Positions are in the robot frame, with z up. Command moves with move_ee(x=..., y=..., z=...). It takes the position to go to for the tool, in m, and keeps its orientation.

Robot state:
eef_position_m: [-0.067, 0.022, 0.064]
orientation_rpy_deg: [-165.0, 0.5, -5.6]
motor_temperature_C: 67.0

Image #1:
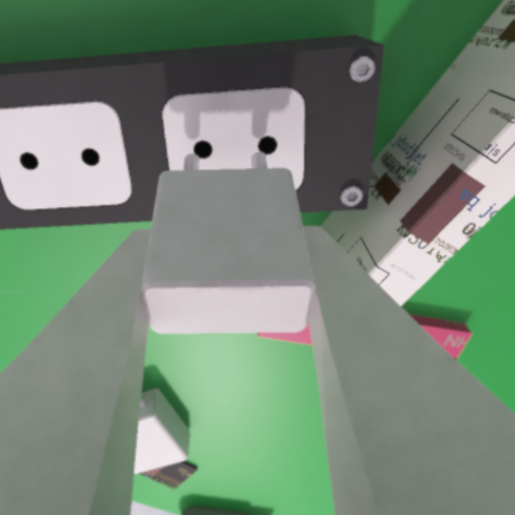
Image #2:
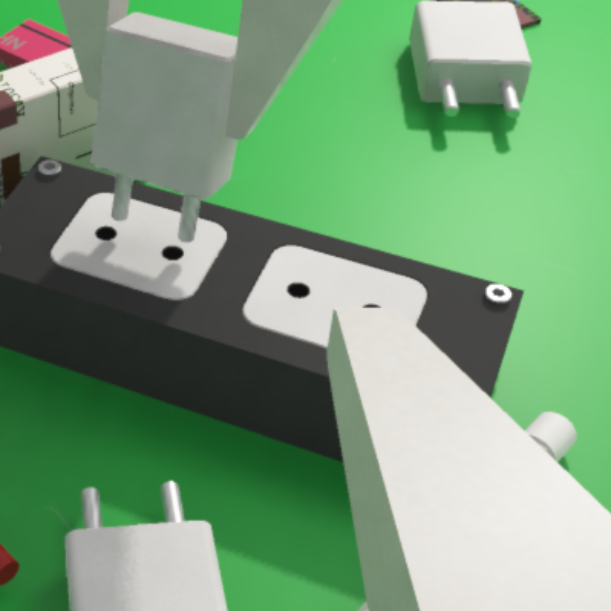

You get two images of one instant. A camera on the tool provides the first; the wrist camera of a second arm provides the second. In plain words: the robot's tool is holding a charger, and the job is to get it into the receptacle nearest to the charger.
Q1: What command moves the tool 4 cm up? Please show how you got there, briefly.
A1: Now at [-0.067, 0.022, 0.064]
Move by [0.000, 0.000, 0.040]
x: -0.067 + 0.000 = -0.067
y: 0.022 + 0.000 = 0.022
z: 0.064 + 0.040 = 0.104
So: move_ee(x=-0.067, y=0.022, z=0.104)
